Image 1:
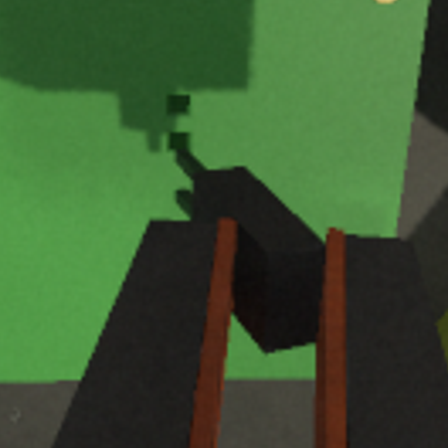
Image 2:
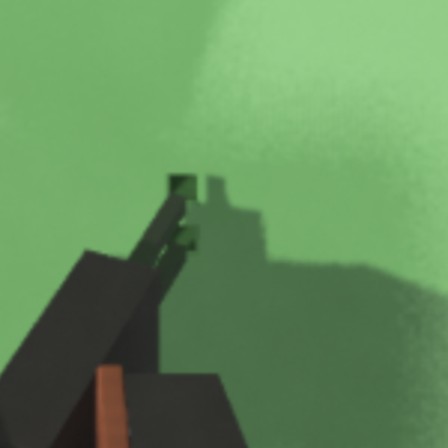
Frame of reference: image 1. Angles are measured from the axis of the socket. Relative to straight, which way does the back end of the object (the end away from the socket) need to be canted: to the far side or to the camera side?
Far side
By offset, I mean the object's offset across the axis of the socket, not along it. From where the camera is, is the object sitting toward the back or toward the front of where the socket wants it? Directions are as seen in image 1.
back
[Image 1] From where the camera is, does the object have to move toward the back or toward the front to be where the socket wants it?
front
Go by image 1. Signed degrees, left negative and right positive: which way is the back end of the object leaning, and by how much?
+19°
